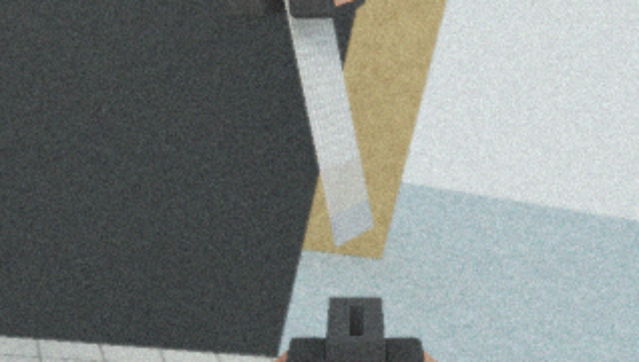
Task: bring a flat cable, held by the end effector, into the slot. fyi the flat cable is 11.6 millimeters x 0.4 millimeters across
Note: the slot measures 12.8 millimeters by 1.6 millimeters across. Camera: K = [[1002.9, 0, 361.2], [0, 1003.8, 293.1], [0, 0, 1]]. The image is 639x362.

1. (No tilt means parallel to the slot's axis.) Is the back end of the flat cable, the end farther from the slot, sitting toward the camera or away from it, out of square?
Away from it
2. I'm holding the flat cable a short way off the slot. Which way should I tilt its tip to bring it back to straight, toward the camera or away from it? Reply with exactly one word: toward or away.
away
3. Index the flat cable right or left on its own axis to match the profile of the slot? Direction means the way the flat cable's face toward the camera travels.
right
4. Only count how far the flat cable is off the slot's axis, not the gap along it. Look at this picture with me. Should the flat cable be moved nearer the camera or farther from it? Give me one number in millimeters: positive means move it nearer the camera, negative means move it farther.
+2.1 mm
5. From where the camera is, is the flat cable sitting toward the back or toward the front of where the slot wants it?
back
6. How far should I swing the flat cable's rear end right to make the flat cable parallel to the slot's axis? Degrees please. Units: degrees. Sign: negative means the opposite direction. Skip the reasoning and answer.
11
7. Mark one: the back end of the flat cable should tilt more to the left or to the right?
right
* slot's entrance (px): (355, 318)
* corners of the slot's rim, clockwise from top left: (350, 303), (361, 303), (361, 334), (349, 334)
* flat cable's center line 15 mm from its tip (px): (333, 126)
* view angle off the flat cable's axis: 81°
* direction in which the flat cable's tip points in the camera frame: [0.20, 0.96, 0.21]
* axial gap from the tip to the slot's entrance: 11.1 mm
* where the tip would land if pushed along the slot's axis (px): (355, 313)
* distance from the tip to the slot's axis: 2.1 mm
